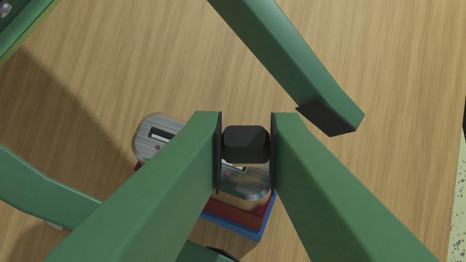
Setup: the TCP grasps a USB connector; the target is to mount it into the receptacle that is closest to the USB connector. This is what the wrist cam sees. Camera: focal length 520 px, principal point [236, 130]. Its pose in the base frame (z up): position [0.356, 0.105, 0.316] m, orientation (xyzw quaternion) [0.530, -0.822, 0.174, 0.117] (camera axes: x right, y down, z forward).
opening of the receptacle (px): [232, 161]
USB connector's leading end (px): [248, 161]
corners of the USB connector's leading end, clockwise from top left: [233, 156], [263, 156], [263, 167], [232, 167]
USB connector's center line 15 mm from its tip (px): [246, 149]
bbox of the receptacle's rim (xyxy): [215, 151, 248, 172]
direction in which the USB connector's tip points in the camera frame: [0.06, 0.34, 0.94]
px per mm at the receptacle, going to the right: 2.5
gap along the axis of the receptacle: 0.0077 m
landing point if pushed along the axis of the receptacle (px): [248, 166]
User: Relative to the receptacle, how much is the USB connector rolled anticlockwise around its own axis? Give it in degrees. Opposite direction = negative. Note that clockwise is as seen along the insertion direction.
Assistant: 20
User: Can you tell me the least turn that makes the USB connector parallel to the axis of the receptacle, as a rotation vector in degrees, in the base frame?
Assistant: [2, -2, 0]
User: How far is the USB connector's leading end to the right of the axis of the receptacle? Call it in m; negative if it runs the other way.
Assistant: 0.0064
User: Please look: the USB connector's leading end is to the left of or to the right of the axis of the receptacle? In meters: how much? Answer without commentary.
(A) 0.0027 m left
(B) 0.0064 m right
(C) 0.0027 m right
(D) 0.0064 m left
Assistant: B
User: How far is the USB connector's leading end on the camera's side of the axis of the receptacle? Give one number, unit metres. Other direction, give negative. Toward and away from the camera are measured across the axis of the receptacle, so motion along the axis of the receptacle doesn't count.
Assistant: 0.0023
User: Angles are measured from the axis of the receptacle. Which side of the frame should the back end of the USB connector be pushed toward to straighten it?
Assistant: Right
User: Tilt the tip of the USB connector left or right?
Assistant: Left
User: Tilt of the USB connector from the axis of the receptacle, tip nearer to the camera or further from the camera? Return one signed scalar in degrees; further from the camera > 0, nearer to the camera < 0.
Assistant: -1
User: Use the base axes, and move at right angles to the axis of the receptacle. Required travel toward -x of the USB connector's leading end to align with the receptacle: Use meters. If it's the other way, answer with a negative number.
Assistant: -0.0045
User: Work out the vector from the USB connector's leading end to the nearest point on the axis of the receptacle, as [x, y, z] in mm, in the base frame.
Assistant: [4.5, 4.2, -2.8]
